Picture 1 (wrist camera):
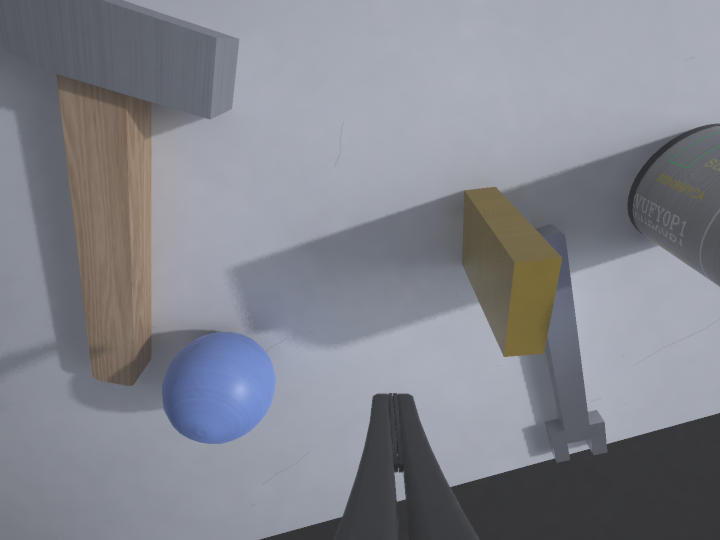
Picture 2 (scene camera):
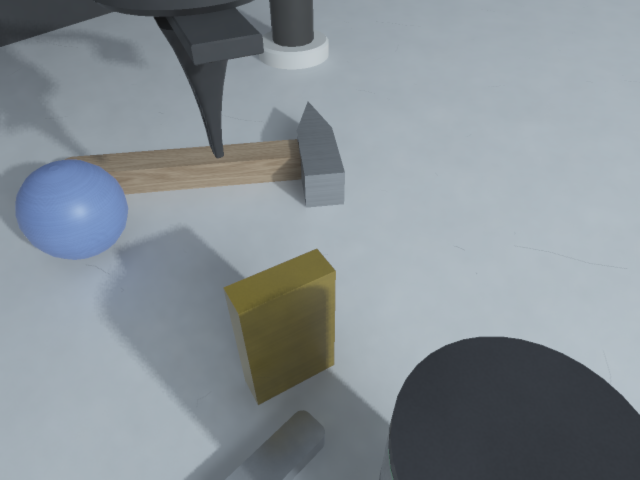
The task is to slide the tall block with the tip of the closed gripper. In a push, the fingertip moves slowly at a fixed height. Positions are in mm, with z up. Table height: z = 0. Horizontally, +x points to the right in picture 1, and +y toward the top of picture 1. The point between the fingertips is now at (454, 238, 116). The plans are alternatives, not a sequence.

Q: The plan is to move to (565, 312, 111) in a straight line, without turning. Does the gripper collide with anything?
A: No.

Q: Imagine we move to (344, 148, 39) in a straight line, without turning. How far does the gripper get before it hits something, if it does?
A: About 121 mm
